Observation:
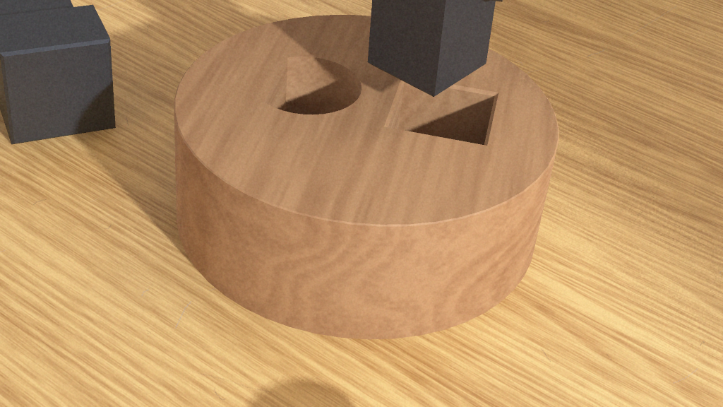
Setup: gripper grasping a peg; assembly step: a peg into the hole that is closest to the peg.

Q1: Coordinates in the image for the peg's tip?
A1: (426, 66)
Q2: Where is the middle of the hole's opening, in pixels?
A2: (443, 109)
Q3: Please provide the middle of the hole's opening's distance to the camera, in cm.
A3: 34.6 cm
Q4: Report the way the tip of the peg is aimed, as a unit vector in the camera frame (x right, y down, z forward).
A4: [-0.06, 0.77, 0.63]
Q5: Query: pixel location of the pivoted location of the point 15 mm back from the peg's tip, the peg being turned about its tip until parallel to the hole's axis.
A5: (432, 22)
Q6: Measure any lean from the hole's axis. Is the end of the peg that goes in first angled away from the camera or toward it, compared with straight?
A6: away
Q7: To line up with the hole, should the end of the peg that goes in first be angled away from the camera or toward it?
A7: toward
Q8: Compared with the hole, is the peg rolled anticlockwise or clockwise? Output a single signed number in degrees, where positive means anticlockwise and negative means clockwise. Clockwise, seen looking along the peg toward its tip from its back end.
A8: -29
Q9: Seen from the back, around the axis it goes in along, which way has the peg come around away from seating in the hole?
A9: Clockwise
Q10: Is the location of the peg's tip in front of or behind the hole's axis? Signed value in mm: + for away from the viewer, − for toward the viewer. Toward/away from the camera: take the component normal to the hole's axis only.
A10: 2.7
